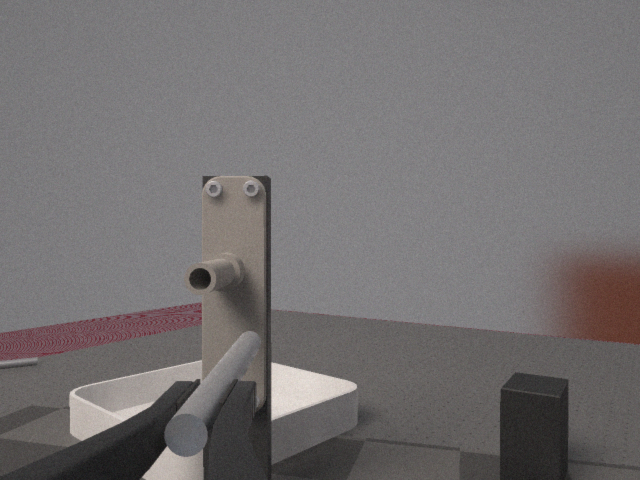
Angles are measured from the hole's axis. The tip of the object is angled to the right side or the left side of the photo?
It is angled to the left side.
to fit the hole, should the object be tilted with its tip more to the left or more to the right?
right
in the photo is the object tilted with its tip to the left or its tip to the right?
left
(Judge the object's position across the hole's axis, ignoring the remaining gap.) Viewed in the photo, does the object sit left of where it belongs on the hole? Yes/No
No
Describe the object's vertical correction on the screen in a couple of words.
Move it up
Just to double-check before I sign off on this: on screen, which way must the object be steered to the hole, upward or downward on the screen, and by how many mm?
Upward, 18.2 mm
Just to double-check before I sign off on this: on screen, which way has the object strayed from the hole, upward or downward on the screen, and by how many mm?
Downward, 18.2 mm
